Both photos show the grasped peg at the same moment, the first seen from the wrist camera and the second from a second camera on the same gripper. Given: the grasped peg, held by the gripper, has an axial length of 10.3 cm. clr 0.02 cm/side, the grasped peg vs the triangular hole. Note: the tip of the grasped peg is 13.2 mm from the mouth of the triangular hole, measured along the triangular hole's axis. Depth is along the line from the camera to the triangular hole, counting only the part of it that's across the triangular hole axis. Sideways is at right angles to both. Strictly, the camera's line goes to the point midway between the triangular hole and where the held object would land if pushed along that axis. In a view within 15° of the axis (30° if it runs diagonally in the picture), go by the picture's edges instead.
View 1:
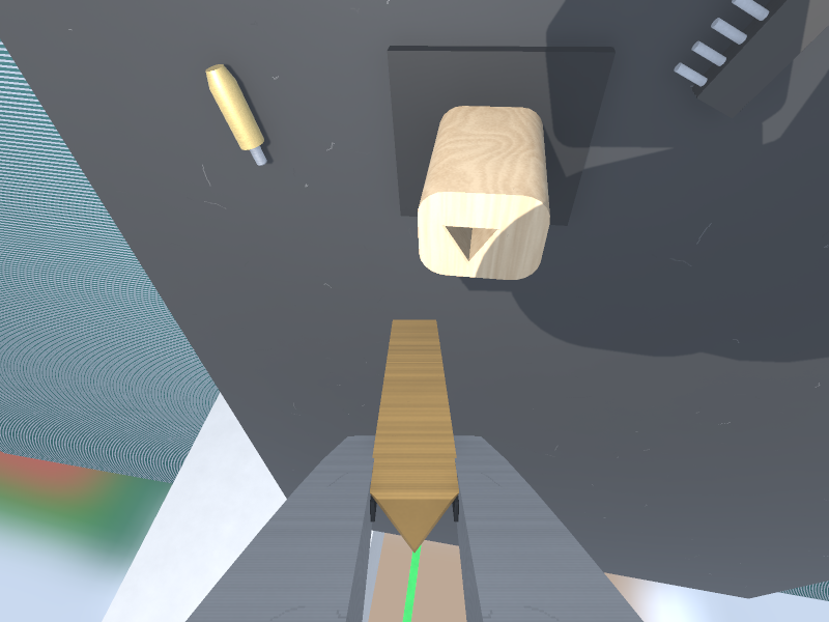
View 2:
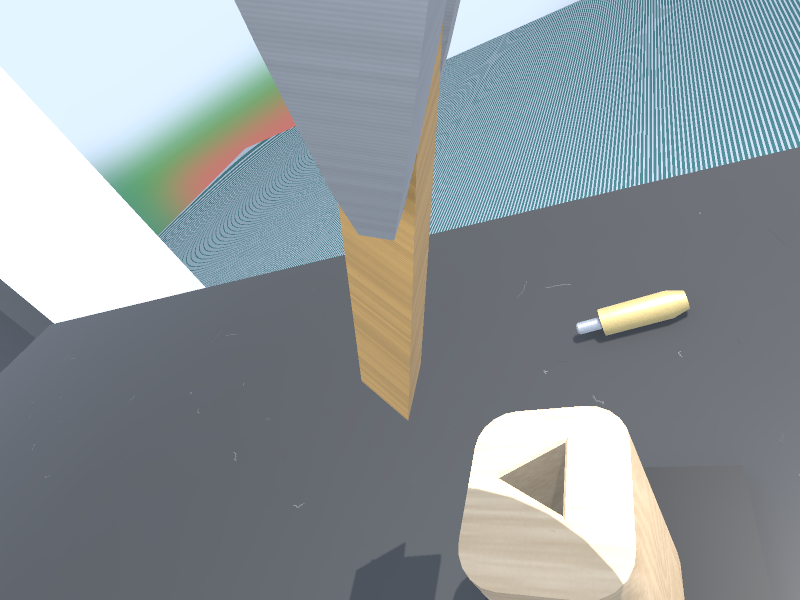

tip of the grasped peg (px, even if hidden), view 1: (414, 330)
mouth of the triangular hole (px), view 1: (470, 240)
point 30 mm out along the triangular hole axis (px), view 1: (463, 300)
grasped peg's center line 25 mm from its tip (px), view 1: (414, 354)
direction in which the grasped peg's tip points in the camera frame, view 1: [0.00, -0.31, 0.95]
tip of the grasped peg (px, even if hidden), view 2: (396, 389)
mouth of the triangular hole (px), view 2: (540, 476)
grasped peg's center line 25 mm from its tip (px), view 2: (396, 345)
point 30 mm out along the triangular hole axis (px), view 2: (493, 399)
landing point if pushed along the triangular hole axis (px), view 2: (417, 416)
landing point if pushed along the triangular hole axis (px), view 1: (419, 307)
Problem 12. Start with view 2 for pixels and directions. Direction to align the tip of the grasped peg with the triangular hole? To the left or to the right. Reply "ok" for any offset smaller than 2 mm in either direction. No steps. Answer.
right
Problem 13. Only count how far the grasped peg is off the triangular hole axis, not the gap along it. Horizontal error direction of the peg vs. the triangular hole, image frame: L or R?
L
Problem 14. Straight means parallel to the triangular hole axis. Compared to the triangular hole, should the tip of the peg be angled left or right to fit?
Right.
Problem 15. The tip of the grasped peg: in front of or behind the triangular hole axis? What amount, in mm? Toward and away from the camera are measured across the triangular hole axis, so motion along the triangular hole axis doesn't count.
41 mm behind
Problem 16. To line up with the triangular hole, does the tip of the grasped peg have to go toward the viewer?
yes
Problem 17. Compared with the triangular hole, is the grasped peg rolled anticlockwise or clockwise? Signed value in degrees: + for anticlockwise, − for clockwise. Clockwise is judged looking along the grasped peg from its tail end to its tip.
0
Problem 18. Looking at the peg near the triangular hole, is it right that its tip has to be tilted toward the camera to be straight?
Yes
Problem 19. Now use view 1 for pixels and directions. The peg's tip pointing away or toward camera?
away
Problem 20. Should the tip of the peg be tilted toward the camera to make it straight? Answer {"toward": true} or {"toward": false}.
{"toward": true}
